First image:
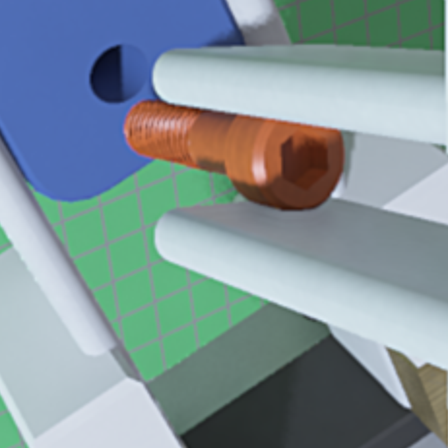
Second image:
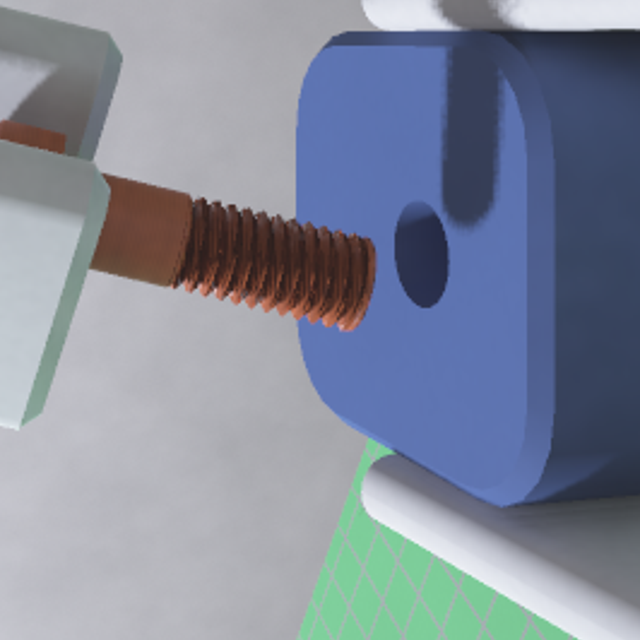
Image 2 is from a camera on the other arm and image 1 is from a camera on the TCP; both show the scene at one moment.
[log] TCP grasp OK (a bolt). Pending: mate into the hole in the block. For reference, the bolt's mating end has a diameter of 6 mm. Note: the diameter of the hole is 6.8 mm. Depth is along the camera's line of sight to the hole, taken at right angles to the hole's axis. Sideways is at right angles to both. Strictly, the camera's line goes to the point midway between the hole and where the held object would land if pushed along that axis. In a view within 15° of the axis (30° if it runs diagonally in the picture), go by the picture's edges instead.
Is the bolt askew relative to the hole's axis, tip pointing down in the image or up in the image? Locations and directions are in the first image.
down

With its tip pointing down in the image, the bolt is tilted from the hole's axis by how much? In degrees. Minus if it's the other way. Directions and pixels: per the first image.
16.8

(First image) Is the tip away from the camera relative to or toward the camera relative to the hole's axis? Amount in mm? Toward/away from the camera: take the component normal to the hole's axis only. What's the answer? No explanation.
away, 3 mm

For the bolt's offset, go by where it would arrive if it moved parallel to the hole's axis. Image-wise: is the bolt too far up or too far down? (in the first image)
Too far down

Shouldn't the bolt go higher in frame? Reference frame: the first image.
Yes
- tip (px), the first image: [148, 127]
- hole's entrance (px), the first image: [119, 74]
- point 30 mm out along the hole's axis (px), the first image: [274, 211]
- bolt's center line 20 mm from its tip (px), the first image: [273, 152]
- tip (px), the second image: [360, 284]
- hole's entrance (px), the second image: [420, 253]
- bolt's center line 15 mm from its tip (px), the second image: [120, 226]
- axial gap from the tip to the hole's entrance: 6 mm
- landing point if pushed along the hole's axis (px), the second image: [449, 280]
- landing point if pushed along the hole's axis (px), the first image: [123, 104]

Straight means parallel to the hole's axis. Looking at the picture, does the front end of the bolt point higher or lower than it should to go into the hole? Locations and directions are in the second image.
lower

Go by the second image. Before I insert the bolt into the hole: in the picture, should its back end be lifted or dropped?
Dropped

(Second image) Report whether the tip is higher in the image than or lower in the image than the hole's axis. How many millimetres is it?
lower, 2 mm

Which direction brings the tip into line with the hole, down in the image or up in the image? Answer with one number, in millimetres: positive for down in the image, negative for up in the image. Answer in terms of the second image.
-2
